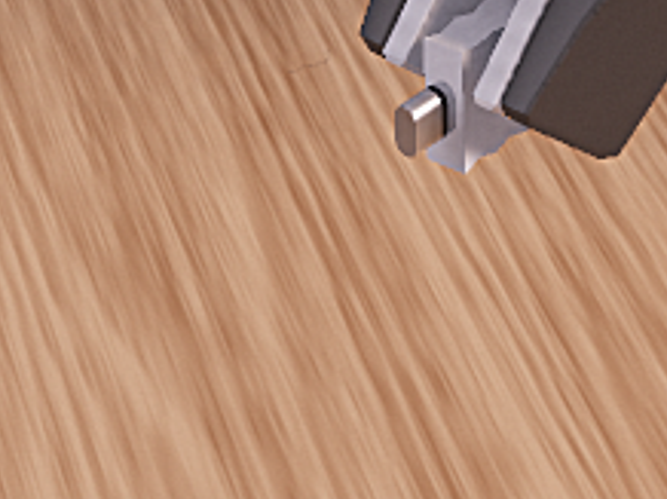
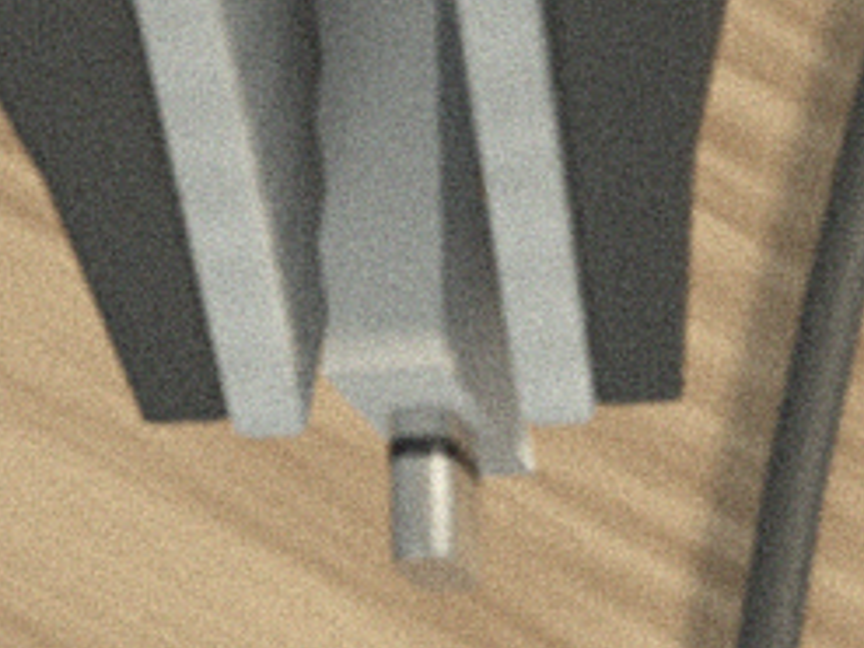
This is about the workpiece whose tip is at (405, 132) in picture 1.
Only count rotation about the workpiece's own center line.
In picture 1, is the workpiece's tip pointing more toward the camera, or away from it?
toward
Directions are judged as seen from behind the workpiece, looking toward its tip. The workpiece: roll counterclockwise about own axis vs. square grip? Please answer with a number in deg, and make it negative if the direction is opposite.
-6.1
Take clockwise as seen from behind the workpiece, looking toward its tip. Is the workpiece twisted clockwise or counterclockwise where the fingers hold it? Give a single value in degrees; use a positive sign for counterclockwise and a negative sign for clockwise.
-6.1
